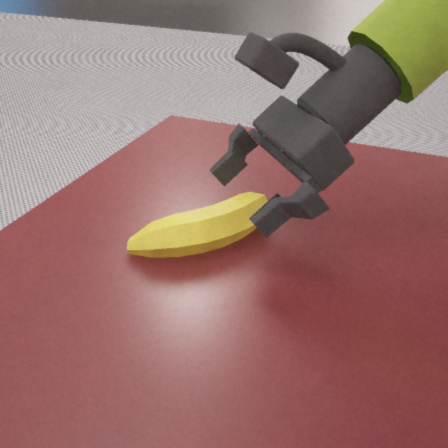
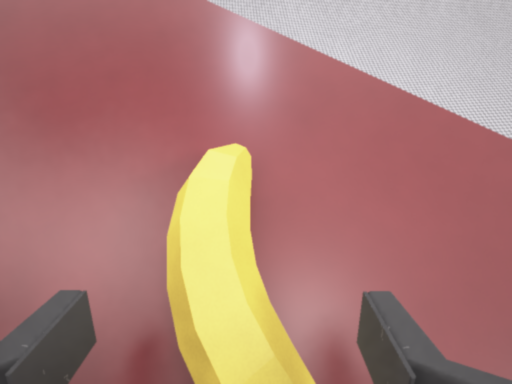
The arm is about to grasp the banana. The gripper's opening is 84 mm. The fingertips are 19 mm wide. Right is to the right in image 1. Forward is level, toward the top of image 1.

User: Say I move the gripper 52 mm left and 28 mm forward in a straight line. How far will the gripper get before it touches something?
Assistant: About 31 mm
